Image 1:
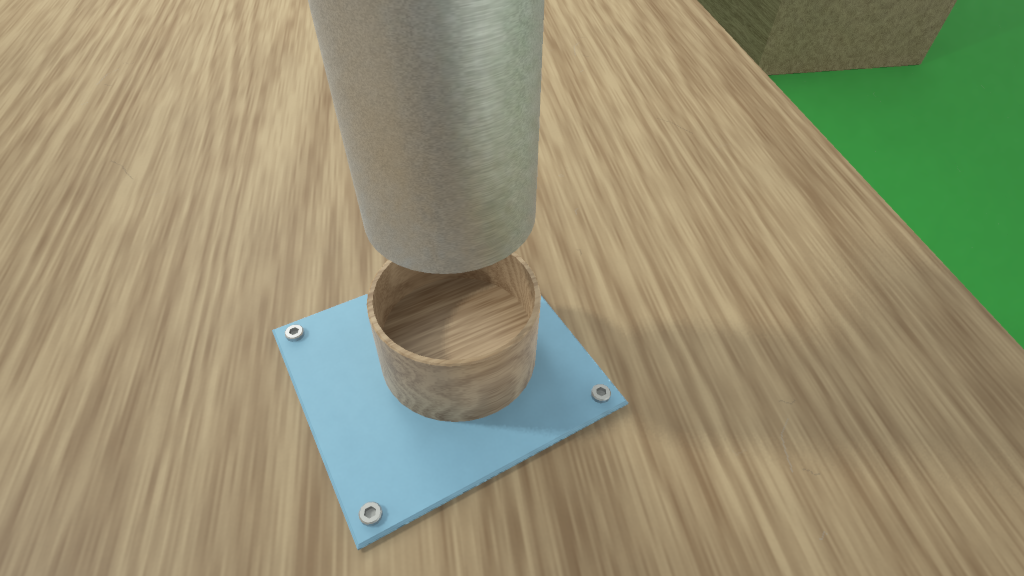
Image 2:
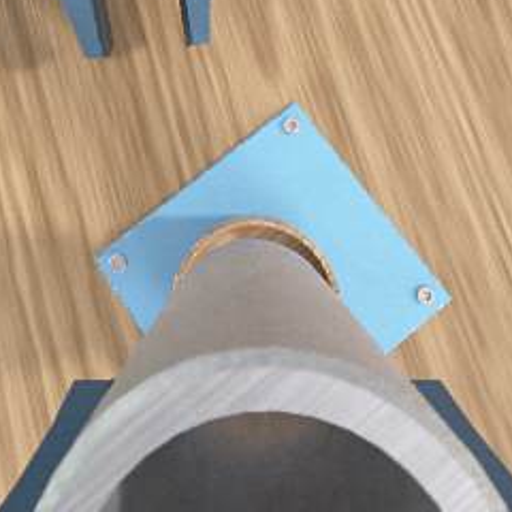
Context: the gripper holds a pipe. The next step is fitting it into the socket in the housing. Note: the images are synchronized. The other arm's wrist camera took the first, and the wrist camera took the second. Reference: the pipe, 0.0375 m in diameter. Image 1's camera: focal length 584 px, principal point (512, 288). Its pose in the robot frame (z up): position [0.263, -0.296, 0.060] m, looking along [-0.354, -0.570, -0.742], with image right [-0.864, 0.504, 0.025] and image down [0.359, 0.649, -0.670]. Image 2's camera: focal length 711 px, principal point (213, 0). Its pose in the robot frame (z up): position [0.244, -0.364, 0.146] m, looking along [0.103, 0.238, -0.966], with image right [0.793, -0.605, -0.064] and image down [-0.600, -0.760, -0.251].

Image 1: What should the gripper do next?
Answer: It's lined up and straight, so push it straight in.
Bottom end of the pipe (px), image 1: (450, 212)
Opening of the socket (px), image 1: (454, 293)
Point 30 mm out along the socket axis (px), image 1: (447, 201)
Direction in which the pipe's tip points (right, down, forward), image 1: [0.00, 0.67, 0.74]
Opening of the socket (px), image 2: (255, 308)
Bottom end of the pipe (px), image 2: (252, 328)
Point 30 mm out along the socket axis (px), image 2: (254, 331)
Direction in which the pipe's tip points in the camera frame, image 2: [0.04, 0.25, 0.97]
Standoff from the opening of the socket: 27 mm
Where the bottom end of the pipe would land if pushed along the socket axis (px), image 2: (253, 307)
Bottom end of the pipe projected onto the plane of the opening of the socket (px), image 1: (456, 294)
